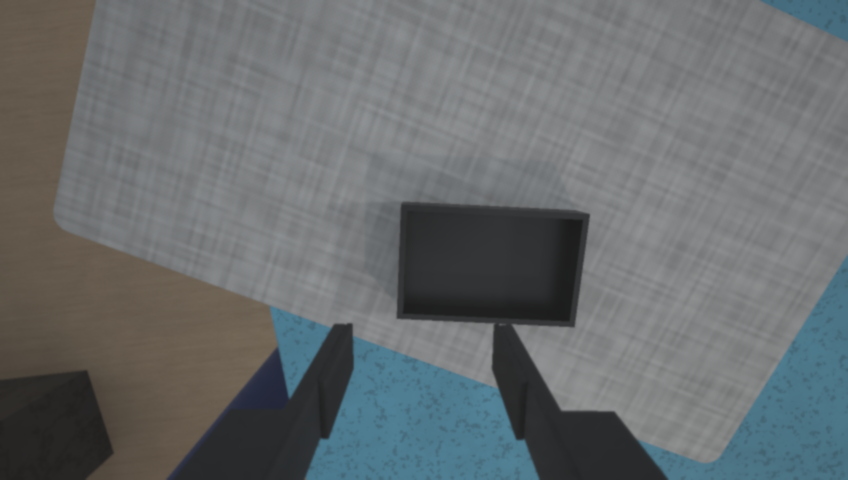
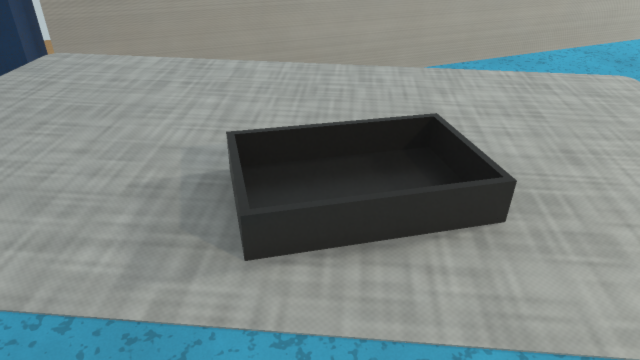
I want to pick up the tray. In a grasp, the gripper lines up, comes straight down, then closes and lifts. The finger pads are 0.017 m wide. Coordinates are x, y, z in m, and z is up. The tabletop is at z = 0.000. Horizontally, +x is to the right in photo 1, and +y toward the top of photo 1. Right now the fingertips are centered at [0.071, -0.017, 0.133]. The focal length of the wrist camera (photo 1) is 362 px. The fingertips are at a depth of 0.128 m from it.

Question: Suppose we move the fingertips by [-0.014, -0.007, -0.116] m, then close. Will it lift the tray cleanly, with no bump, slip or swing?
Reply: Yes

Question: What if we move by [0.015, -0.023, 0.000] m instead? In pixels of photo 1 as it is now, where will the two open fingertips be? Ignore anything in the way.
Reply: [396, 403] and [530, 403]

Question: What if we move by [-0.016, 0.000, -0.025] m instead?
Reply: [327, 317] and [444, 318]

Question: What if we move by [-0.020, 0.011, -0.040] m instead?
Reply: [326, 282] and [433, 282]

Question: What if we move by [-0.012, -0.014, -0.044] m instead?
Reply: [346, 328] and [448, 329]

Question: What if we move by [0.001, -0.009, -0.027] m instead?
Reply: [368, 335] and [481, 336]

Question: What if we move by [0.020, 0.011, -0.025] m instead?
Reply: [412, 293] and [530, 294]
